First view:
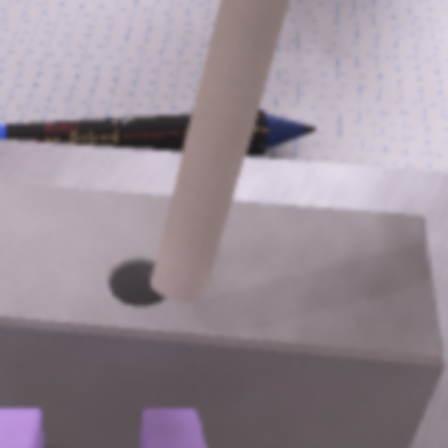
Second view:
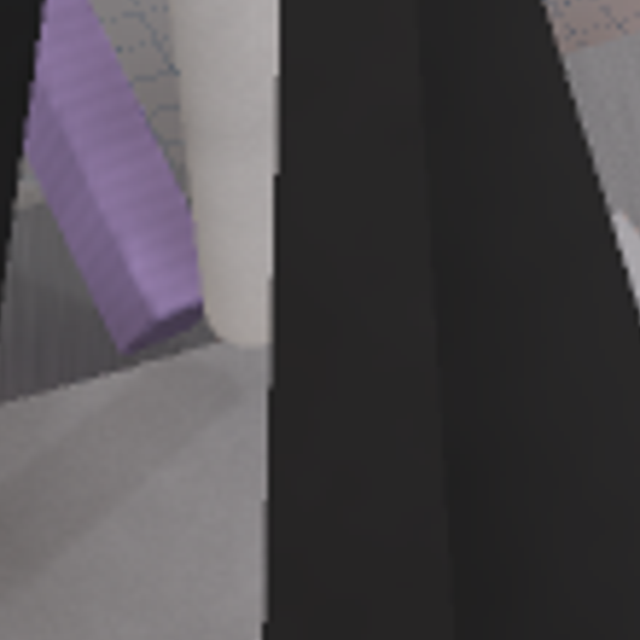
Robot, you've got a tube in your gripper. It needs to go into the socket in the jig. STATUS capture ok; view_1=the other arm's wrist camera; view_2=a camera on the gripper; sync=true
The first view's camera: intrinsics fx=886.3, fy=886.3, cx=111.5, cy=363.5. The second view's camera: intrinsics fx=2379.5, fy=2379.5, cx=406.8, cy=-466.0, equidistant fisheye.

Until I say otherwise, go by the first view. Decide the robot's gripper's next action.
Swing the tube's upper end 11° to the left and 19° nearer to the camera, pivoting on its lower end. Move the tube 5.9 mm to the left and 7.9 mm further from the camera. Then slide it straight in.
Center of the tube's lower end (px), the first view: (178, 287)
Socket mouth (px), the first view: (140, 281)
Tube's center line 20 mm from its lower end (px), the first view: (212, 159)
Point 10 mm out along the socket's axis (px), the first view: (141, 234)
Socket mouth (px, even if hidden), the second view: (352, 391)
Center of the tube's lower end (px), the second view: (251, 302)
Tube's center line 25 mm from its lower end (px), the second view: (242, 182)
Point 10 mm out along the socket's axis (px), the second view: (354, 314)
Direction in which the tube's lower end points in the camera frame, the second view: [-0.03, 0.66, 0.76]
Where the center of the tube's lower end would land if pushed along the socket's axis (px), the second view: (251, 355)
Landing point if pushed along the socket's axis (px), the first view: (176, 319)
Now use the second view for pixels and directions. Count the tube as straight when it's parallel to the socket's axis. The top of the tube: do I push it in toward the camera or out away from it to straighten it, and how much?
Out away from the camera, 21 degrees
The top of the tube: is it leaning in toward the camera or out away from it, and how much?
In toward the camera, 21 degrees
